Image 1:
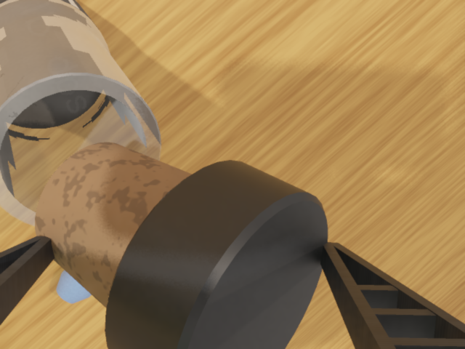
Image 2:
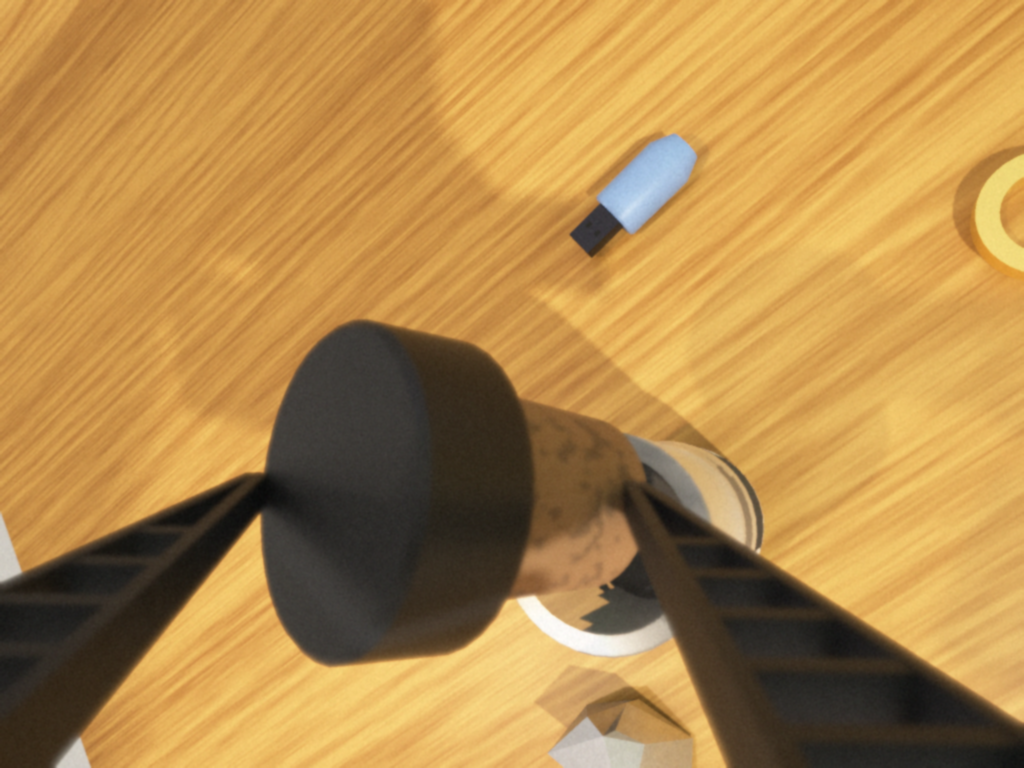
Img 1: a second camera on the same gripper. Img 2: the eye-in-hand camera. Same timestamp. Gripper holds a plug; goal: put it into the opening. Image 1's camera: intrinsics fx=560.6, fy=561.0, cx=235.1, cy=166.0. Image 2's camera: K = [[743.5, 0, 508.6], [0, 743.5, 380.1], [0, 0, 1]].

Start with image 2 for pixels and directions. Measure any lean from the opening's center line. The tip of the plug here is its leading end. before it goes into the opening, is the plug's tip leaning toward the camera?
yes
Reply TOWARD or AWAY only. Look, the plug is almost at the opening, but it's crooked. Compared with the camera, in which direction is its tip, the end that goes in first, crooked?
TOWARD
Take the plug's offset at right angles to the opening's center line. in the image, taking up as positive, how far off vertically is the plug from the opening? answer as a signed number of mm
+6 mm
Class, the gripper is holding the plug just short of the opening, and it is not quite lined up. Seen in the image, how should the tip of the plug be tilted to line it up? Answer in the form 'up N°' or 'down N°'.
up 7°
